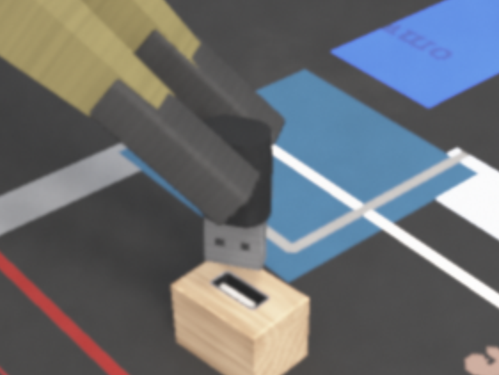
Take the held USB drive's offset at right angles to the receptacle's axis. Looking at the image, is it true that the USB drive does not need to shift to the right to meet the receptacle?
No

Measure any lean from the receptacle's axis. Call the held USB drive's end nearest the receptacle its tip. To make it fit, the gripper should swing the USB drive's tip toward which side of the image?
Right

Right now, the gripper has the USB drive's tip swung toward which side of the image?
Left

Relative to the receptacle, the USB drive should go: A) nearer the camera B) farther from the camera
B

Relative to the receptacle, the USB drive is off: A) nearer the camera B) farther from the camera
A

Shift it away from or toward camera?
Away

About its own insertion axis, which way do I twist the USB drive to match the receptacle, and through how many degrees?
Clockwise, through 29 degrees.

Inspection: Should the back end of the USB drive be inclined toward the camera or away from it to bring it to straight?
The back end should be inclined 2° toward the camera.

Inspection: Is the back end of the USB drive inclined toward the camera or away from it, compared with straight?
The back end is inclined 2° away from the camera.

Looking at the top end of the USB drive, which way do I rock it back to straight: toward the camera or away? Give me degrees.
Toward the camera, 2°
